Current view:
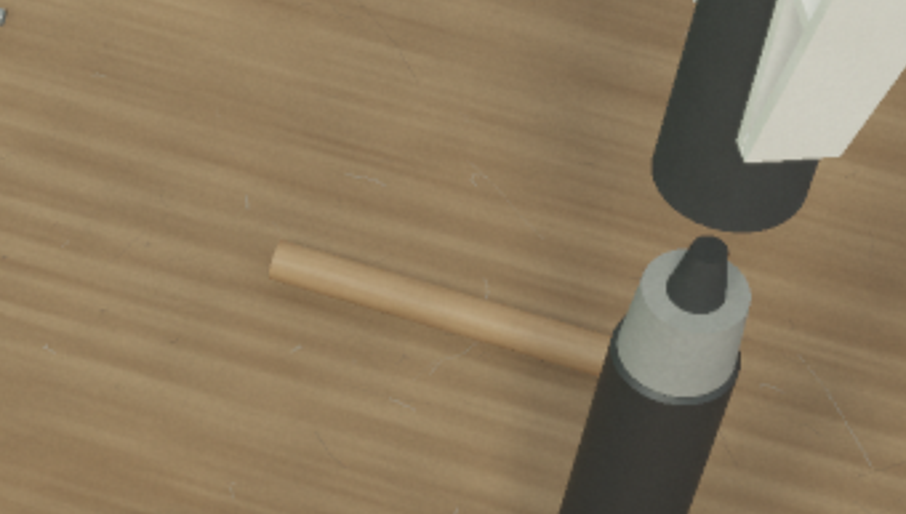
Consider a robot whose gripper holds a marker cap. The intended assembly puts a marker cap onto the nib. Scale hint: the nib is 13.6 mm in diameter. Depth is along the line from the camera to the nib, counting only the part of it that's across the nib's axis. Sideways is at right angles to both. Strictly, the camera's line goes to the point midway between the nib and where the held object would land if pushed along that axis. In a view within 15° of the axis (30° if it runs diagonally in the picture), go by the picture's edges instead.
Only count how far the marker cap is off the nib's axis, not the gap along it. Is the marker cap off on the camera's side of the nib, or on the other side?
the other side

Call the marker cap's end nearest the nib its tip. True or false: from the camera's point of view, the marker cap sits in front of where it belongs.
False

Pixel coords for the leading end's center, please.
(728, 176)

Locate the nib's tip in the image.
(709, 249)

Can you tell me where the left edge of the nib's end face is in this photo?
(691, 244)

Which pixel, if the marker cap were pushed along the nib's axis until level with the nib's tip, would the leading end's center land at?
(713, 222)

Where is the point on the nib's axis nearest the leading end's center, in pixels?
(724, 203)
